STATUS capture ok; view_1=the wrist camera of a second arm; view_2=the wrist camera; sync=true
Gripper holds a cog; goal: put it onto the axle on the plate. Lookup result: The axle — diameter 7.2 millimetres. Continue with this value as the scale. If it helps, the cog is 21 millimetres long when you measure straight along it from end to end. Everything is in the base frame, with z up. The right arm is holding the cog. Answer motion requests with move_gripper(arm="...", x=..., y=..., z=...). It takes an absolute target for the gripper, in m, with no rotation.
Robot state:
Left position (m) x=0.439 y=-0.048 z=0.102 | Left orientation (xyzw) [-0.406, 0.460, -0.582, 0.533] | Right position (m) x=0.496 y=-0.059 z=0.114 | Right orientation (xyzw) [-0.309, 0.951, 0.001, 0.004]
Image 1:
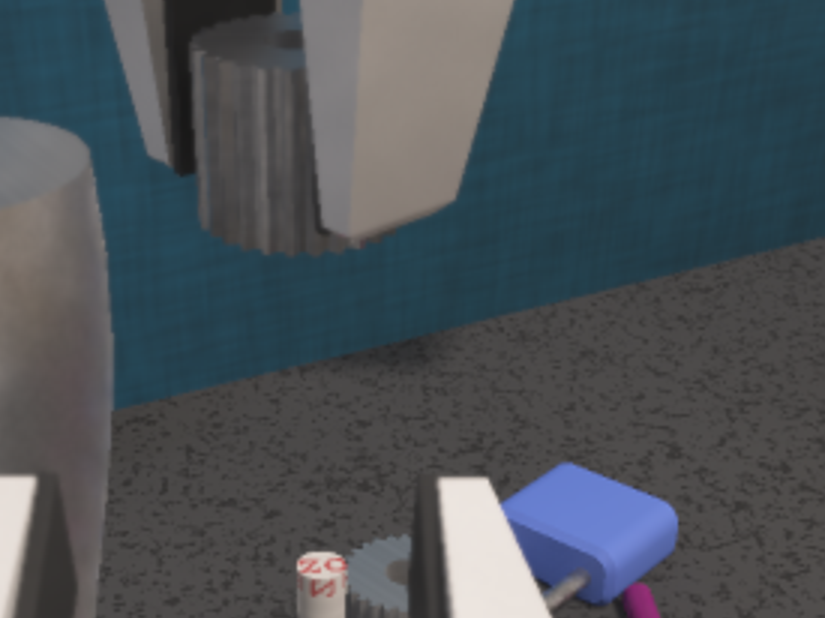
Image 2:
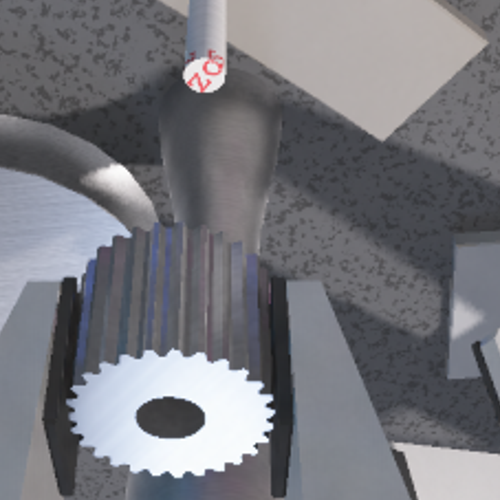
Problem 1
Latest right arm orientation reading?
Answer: [-0.309, 0.951, 0.001, 0.004]
